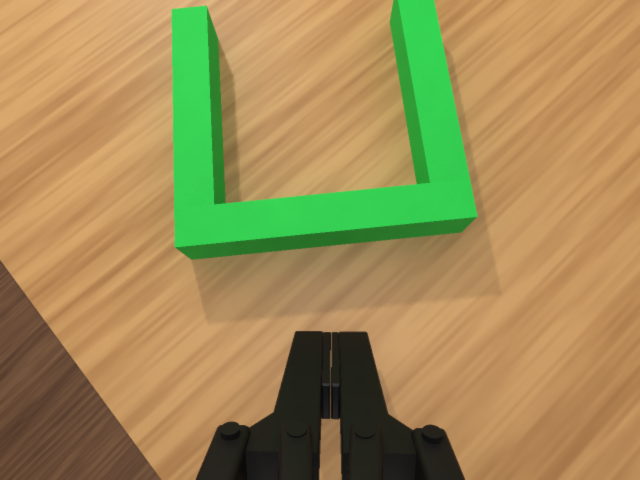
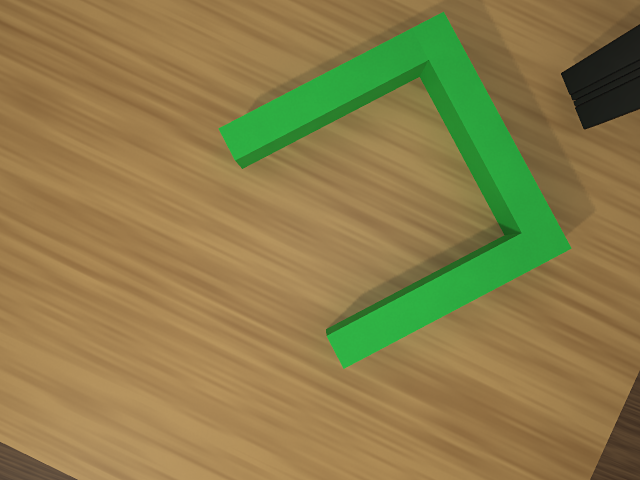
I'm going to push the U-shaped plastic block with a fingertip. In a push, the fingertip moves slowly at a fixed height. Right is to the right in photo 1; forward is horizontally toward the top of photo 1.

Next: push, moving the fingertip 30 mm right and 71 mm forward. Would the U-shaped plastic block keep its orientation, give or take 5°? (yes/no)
no

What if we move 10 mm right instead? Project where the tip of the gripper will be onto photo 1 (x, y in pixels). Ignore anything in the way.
[360, 346]
